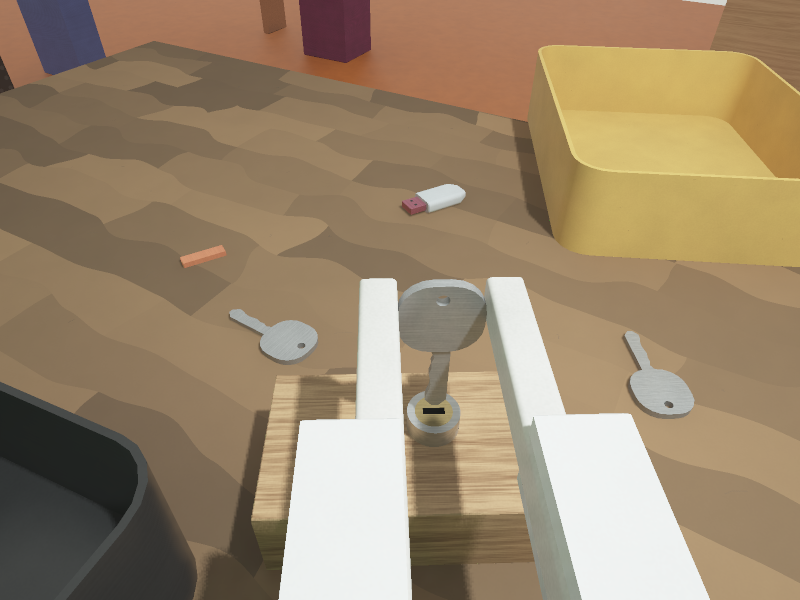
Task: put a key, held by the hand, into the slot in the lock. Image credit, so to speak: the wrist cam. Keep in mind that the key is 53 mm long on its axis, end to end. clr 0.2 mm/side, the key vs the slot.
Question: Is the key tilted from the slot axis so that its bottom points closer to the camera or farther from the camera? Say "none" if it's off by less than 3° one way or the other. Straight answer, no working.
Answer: none
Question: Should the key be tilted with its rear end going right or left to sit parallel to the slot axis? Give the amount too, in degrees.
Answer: 0°
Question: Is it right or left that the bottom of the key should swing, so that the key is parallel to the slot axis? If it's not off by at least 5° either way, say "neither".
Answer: neither
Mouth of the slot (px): (433, 411)
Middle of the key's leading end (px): (434, 402)
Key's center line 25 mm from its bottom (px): (438, 351)
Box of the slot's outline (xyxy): [422, 407, 445, 414]
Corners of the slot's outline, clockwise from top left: (422, 408), (444, 407), (445, 413), (423, 414)
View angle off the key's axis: 39°
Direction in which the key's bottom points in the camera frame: [-0.01, 0.76, 0.65]
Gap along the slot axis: 5 mm
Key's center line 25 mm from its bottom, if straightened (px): (438, 351)
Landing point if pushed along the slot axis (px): (433, 411)
